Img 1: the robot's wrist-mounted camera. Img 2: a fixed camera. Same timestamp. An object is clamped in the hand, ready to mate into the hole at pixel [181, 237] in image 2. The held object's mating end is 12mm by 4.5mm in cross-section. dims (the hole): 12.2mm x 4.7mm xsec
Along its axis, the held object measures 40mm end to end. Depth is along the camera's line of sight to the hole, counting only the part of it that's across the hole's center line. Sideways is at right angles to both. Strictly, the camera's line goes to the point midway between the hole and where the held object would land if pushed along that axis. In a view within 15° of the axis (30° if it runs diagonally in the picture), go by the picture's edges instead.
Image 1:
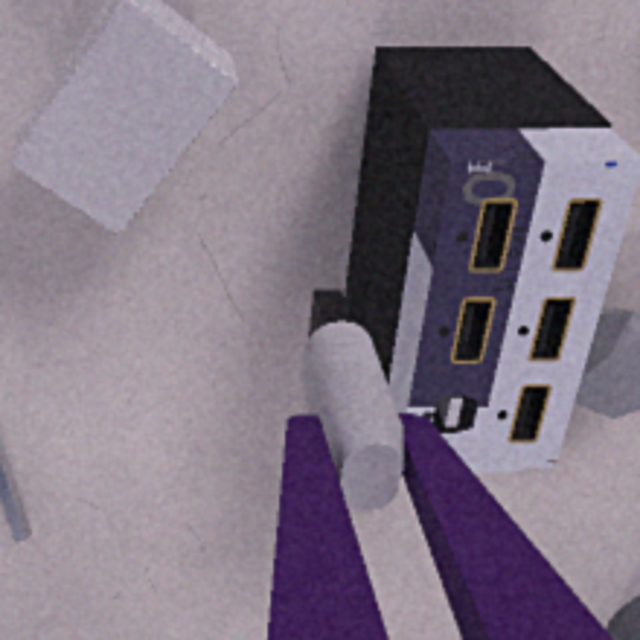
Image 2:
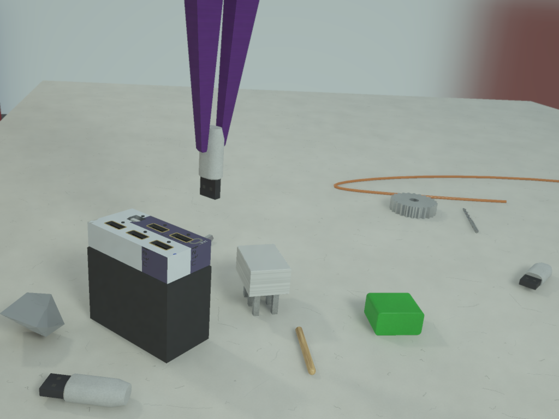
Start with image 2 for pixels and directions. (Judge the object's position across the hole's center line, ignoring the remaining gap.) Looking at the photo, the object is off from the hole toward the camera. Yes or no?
No
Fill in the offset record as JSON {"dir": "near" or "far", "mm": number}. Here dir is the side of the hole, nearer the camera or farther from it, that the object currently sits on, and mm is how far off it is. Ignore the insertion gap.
{"dir": "far", "mm": 26.9}
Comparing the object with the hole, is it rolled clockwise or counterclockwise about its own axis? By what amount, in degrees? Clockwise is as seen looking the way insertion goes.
0°
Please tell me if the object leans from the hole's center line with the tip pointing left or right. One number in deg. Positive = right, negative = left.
0
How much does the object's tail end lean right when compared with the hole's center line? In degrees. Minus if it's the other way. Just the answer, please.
0
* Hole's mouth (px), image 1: [492, 236]
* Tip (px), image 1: [323, 321]
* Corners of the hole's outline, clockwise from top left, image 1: [485, 201], [514, 201], [499, 269], [472, 269]
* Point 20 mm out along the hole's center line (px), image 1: [530, 293]
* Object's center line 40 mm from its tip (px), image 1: [370, 477]
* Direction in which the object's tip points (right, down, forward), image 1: [-0.02, -0.59, 0.81]
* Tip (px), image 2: [209, 196]
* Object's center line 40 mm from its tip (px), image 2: [212, 127]
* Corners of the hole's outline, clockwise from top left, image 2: [170, 235], [176, 233], [192, 239], [186, 242]
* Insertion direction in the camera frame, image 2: [-0.08, 0.93, 0.35]
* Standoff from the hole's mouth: 14.1 mm
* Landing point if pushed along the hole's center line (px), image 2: [209, 219]
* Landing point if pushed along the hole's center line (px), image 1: [311, 280]
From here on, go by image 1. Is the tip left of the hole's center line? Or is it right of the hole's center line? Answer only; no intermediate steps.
Left
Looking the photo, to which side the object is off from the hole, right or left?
Left
